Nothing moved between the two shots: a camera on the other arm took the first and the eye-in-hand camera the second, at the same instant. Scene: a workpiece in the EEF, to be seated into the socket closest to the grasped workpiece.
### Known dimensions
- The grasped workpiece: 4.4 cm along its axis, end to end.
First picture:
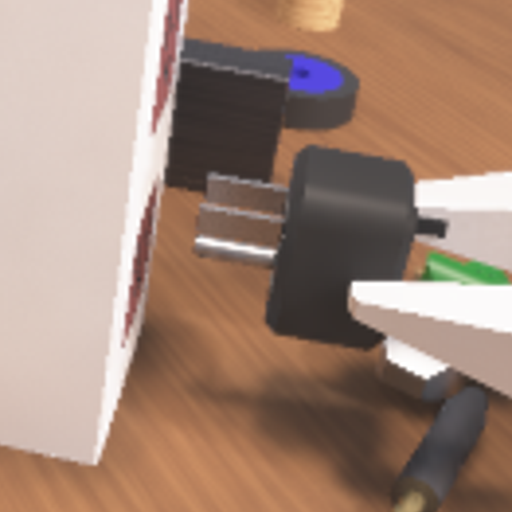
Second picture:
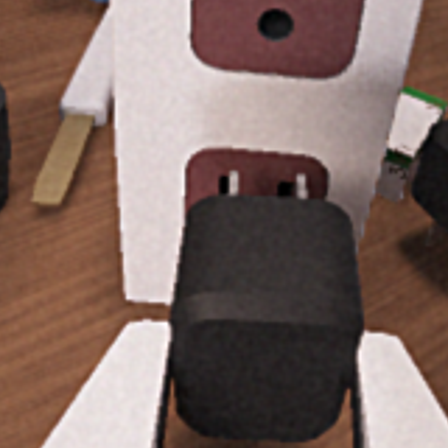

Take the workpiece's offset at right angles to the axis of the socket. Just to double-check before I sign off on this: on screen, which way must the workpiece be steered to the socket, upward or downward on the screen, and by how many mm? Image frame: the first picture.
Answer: Downward, 10.4 mm
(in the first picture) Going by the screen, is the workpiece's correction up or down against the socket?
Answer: The correction is down on the screen.
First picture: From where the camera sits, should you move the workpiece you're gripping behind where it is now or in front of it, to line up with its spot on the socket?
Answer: Behind
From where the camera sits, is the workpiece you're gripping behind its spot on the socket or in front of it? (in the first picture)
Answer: In front
